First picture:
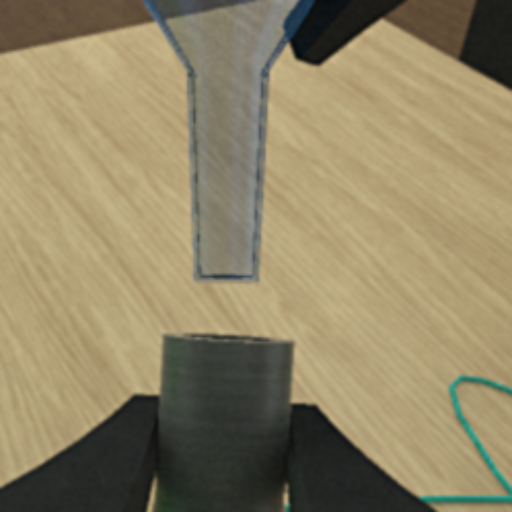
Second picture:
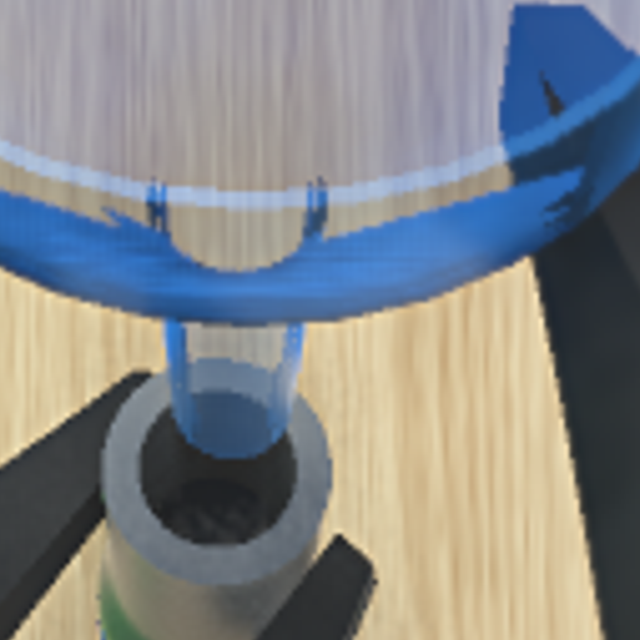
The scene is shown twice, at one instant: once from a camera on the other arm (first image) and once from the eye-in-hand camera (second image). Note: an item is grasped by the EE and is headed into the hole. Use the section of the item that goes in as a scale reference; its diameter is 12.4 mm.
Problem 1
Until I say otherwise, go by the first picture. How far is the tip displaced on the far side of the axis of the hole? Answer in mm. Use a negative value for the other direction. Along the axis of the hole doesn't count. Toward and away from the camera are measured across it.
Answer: 3

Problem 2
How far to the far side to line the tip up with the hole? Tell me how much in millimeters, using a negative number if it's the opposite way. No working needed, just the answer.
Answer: -3
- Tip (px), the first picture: [226, 281]

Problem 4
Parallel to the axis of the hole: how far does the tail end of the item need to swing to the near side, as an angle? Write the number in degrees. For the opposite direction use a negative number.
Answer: 1
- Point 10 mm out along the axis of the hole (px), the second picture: [220, 422]
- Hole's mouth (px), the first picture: [228, 337]
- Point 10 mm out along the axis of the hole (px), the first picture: [232, 269]
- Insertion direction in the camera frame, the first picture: [-0.05, 1.00, 0.08]

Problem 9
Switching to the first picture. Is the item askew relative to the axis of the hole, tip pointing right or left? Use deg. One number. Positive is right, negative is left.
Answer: 3
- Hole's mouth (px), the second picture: [217, 466]
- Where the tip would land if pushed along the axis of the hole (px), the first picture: [223, 336]
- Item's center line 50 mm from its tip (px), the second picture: [241, 35]
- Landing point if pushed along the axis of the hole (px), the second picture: [229, 438]
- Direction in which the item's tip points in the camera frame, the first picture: [-0.01, 1.00, 0.05]
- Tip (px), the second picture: [232, 401]
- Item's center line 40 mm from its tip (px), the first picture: [228, 11]
